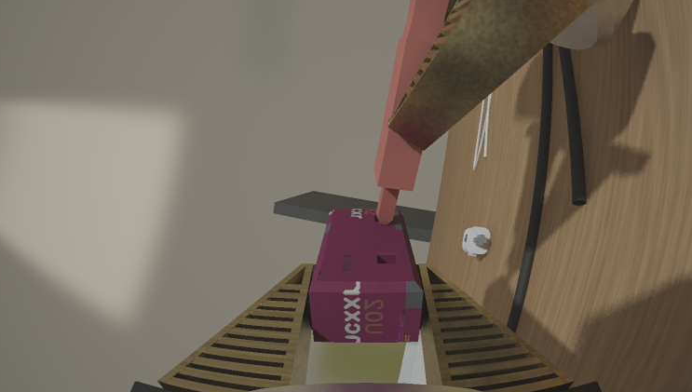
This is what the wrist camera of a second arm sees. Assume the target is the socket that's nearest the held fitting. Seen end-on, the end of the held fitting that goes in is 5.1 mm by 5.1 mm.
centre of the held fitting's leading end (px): (382, 222)
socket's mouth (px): (382, 218)
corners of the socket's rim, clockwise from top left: (374, 215), (389, 215), (390, 221), (375, 221)
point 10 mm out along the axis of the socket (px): (383, 191)
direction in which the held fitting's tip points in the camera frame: [-0.17, 0.92, 0.35]
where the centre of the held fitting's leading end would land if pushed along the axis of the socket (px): (382, 224)
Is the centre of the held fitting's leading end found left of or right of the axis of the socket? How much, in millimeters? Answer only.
0 mm
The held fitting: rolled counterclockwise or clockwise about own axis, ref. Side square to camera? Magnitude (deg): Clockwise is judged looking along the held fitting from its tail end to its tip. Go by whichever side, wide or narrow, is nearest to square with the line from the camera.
Unclear from this view: somewhere between 14° clockwise and 17° counterclockwise. I'd look again from closer, or from another side.
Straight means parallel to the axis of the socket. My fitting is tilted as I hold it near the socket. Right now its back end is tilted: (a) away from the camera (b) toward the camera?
b
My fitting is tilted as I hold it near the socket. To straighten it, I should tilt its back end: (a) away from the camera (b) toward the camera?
a
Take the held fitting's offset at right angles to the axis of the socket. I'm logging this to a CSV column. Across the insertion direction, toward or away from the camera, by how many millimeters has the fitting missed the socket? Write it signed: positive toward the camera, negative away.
5
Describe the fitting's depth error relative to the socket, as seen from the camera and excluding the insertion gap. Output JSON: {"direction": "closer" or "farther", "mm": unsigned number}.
{"direction": "closer", "mm": 5}
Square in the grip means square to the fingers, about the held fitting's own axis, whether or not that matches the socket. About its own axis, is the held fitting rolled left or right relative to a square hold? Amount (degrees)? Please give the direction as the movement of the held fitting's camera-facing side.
Can't tell exactly from this view: somewhere between 12° left and 20° right. I'd look again from closer, or from another side.
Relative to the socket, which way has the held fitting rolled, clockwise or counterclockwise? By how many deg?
Can't tell exactly from this view: somewhere between 12° clockwise and 20° counterclockwise. I'd look again from closer, or from another side.
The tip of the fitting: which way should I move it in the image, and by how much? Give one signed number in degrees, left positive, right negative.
-10°
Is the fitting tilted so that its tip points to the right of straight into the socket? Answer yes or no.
no
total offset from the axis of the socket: 5 mm
